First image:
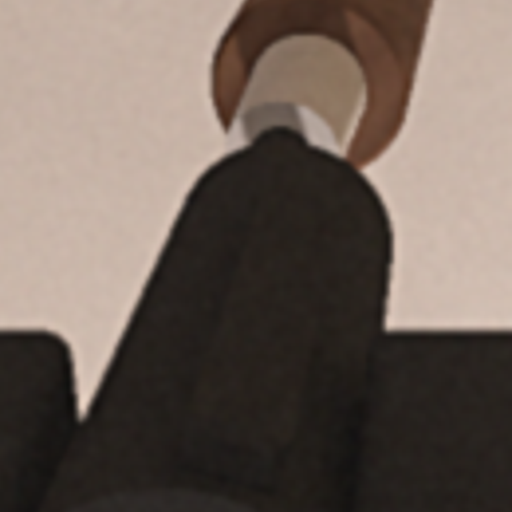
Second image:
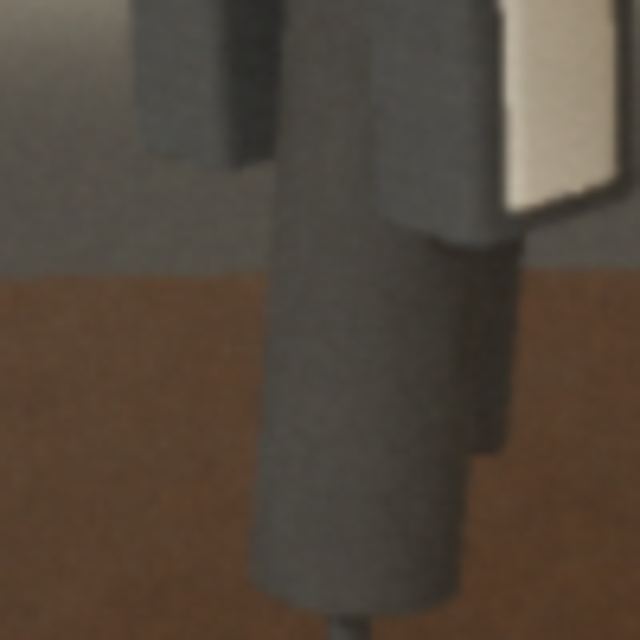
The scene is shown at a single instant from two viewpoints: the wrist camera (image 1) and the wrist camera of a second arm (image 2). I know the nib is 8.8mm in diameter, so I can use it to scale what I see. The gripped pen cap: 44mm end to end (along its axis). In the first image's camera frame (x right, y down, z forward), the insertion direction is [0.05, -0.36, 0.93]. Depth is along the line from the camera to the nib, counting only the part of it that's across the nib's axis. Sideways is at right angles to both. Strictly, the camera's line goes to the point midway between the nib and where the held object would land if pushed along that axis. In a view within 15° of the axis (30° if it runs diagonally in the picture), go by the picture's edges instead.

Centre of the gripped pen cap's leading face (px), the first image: (285, 242)
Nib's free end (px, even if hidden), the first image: (259, 208)
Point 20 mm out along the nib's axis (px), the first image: (199, 354)
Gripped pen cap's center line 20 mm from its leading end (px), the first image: (246, 381)
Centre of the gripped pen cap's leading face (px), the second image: (353, 583)
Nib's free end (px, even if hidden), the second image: (348, 606)
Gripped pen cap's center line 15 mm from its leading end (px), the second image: (371, 356)
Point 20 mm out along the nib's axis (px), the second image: (350, 306)
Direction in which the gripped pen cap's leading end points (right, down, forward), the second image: [-0.05, 0.95, 0.30]
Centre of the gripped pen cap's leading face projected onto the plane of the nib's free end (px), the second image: (353, 618)
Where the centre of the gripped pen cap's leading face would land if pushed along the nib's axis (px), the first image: (290, 227)

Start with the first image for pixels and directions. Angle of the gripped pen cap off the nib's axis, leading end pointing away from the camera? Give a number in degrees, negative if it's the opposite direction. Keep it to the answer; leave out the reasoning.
4

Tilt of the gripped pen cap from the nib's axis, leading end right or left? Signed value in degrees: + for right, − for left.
-1

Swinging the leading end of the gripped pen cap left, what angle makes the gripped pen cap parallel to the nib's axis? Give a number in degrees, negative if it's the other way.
-1

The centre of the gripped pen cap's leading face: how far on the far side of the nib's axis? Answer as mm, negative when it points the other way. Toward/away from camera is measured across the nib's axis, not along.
0.5

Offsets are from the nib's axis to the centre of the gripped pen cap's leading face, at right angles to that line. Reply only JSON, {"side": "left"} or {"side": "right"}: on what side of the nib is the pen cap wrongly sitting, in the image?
{"side": "right"}

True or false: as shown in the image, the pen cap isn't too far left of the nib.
True
